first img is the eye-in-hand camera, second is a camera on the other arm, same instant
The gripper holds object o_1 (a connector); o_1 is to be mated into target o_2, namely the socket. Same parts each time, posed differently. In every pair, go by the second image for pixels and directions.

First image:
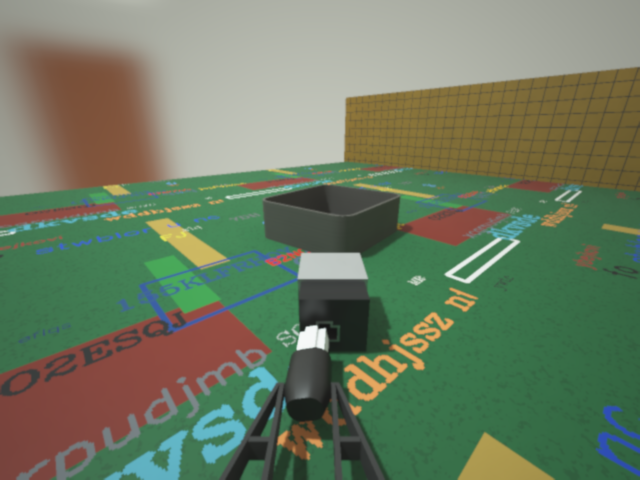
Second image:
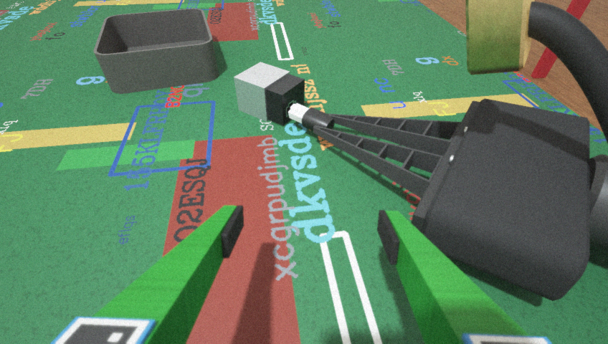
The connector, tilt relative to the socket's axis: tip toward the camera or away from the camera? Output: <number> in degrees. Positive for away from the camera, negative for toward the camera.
3.0
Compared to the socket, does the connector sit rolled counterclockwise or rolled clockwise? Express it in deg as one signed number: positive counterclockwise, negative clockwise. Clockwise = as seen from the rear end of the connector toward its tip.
13.5
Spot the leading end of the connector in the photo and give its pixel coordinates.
(292, 110)

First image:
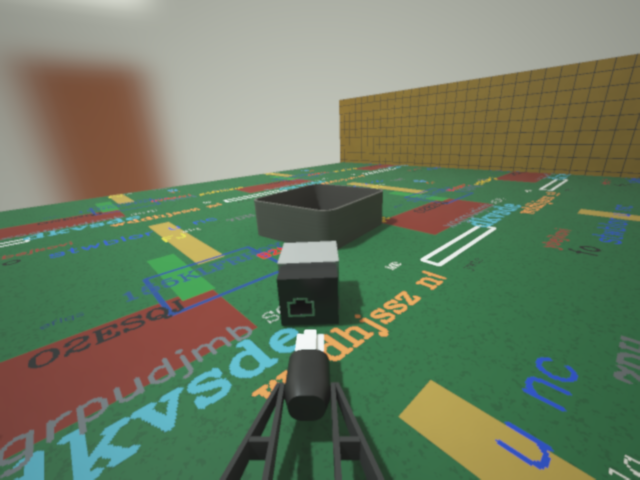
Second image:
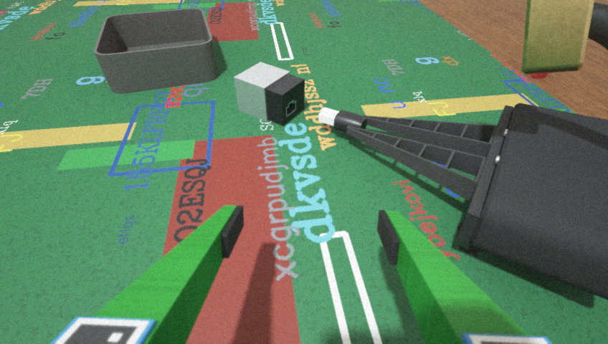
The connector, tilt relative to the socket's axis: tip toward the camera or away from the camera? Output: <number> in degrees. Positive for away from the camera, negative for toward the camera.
2.5
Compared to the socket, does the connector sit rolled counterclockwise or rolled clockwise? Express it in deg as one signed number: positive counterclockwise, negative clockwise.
-2.6
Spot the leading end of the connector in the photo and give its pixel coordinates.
(322, 114)

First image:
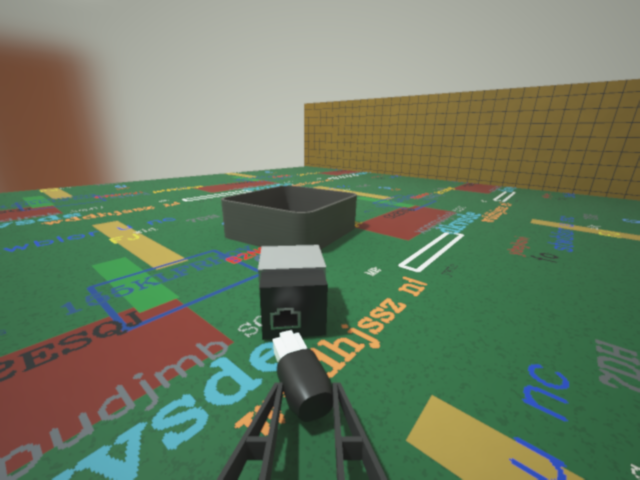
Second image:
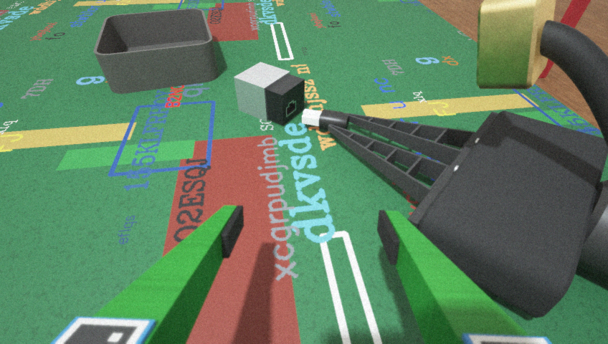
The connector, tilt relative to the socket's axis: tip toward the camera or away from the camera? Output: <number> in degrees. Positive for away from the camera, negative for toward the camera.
-10.2
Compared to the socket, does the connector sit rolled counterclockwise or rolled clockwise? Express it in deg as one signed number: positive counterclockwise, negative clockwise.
1.2
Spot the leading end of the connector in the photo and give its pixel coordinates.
(304, 116)

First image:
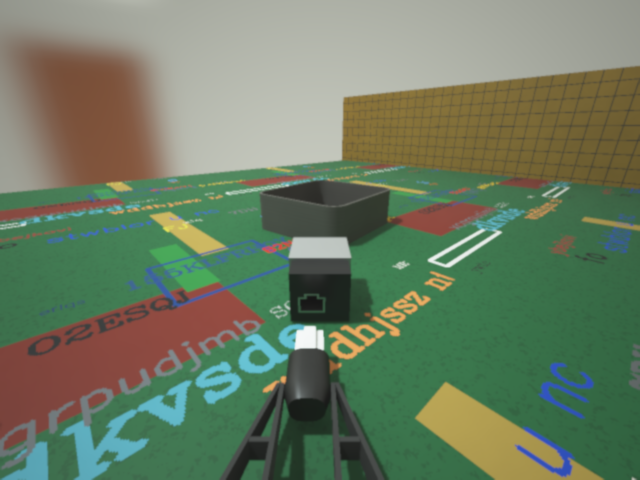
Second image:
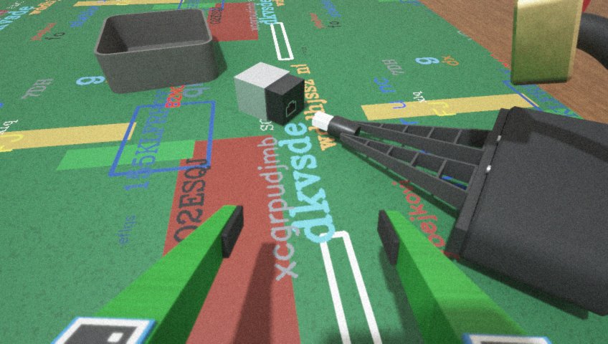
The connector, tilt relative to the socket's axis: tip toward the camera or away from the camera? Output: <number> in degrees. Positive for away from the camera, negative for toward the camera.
0.0
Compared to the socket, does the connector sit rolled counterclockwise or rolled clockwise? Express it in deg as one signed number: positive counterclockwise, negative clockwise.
0.0
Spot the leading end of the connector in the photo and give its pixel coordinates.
(316, 118)

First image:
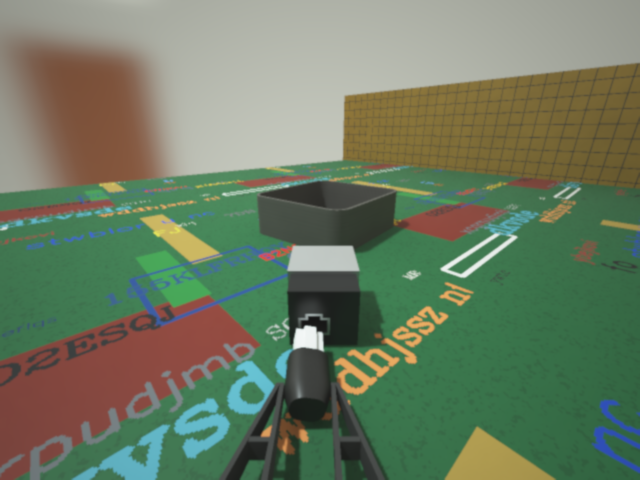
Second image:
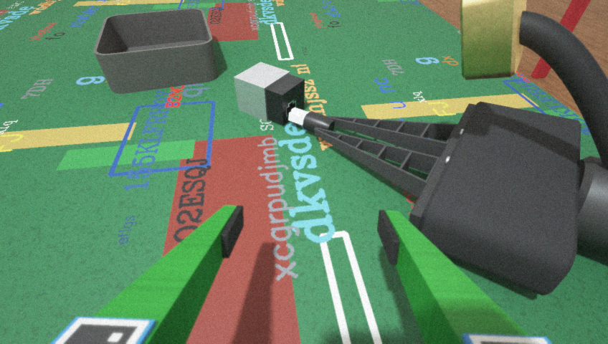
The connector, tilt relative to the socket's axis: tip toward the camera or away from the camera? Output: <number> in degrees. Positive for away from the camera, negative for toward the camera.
-1.5
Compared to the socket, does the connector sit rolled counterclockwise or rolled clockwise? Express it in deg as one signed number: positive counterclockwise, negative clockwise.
-12.4
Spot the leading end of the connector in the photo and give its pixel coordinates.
(292, 114)

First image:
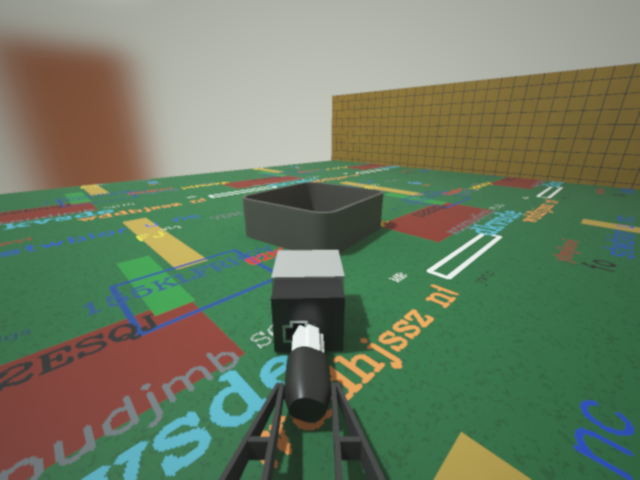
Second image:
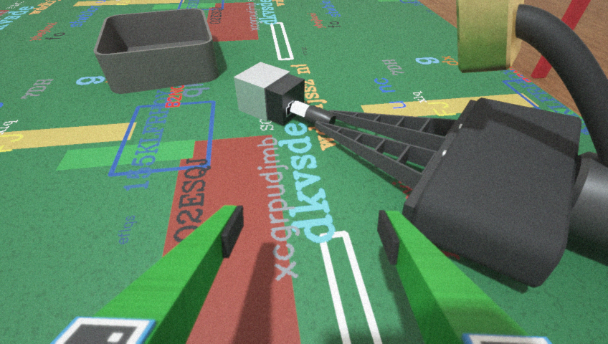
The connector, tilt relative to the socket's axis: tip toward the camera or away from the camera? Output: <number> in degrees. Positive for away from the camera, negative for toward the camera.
-0.8
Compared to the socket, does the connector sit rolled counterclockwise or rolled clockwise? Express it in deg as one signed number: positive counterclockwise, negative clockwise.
-27.2
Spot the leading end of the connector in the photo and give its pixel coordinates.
(294, 107)
